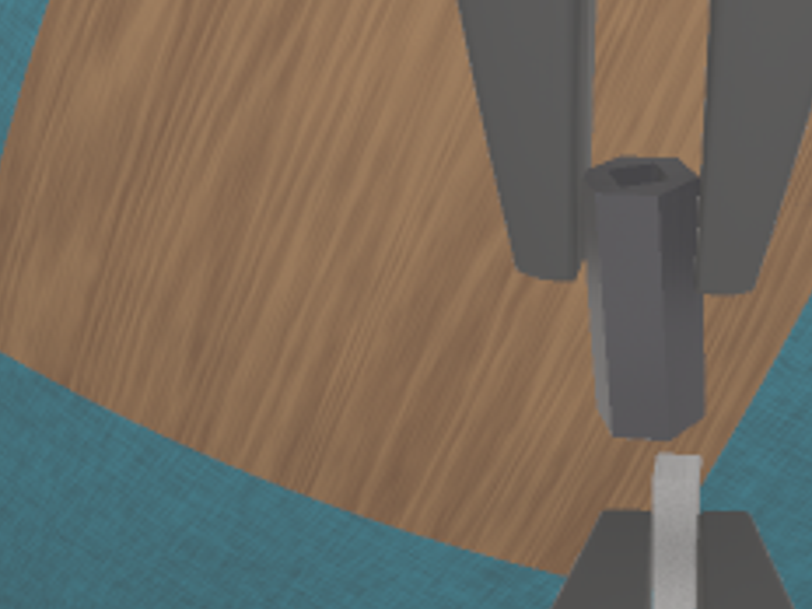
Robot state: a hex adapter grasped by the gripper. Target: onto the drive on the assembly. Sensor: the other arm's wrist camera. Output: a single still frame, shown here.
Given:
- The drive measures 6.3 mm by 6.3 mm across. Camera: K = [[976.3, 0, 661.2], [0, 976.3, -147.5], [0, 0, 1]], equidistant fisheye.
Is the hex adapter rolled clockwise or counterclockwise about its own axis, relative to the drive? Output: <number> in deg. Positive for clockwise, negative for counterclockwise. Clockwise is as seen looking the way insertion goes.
-24.5
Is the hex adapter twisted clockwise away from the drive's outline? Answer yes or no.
No
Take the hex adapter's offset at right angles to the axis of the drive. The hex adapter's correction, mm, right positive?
3.8 mm
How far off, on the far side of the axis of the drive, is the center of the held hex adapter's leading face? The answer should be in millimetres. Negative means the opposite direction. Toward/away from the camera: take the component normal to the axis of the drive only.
3.5
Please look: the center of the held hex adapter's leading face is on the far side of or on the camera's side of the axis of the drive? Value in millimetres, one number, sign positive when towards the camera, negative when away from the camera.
-3.5
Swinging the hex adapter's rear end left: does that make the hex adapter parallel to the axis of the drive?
No
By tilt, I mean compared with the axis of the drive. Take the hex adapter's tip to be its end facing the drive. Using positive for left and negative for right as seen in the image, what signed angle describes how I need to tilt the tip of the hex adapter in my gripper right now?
2.6°
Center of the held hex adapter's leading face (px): (650, 413)
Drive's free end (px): (677, 467)
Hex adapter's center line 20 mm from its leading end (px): (644, 294)
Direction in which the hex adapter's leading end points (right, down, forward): [0.04, 1.00, 0.04]
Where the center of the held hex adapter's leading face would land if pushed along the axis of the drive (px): (650, 452)
